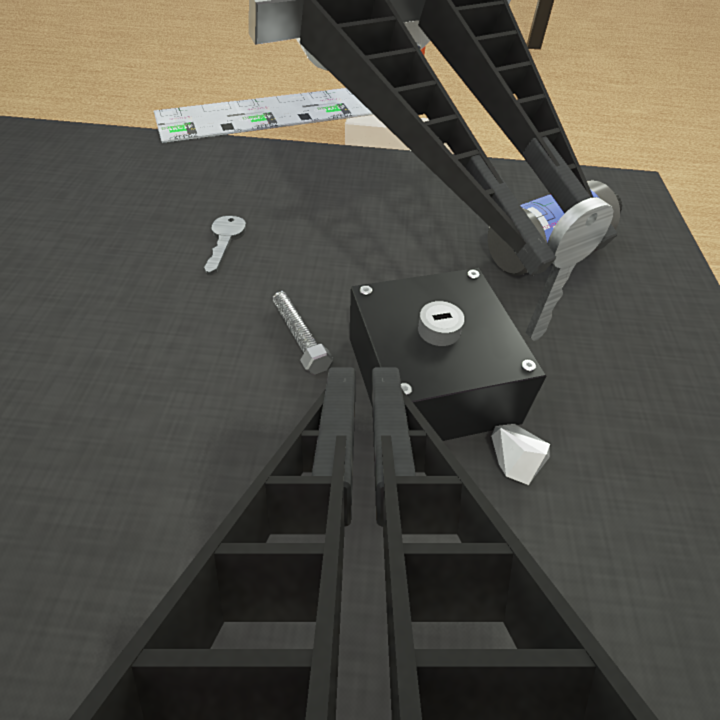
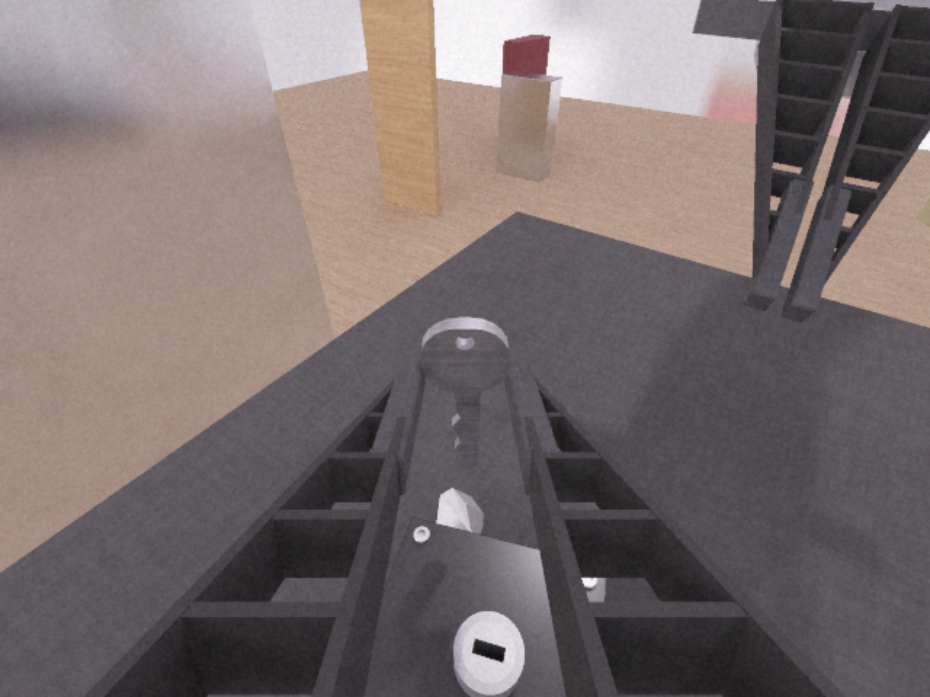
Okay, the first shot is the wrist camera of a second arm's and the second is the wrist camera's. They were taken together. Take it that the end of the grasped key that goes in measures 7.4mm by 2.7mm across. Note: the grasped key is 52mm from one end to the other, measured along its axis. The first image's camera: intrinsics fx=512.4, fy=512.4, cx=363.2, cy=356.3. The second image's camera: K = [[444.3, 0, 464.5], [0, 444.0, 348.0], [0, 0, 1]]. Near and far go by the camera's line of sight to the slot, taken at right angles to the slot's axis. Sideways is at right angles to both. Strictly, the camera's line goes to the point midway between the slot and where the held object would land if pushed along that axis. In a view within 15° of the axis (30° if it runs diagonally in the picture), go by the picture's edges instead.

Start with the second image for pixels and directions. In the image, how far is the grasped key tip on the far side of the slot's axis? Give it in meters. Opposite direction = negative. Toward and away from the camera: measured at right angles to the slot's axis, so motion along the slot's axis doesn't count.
0.039

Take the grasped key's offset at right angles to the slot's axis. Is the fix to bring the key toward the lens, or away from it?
Toward the lens, 39 mm.

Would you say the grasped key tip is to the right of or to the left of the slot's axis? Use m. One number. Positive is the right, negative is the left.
-0.008

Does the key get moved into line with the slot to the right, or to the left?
right

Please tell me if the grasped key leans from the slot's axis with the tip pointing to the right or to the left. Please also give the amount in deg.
0.0°

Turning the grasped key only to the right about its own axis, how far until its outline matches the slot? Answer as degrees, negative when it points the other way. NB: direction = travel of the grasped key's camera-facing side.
-14.9

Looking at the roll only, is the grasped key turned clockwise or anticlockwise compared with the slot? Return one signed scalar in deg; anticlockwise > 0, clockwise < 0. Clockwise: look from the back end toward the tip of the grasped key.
14.9
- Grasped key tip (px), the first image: [533, 337]
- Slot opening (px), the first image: [442, 316]
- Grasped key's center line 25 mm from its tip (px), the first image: [558, 281]
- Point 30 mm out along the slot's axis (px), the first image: [455, 257]
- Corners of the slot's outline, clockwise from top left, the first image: [431, 315], [450, 312], [453, 317], [434, 320]
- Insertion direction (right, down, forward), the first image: [-0.04, 0.65, 0.76]
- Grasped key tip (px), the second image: [465, 466]
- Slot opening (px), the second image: [488, 650]
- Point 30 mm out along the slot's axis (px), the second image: [494, 606]
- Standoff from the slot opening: 0.022 m
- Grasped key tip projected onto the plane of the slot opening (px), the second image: [465, 506]
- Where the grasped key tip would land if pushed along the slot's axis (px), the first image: [516, 377]
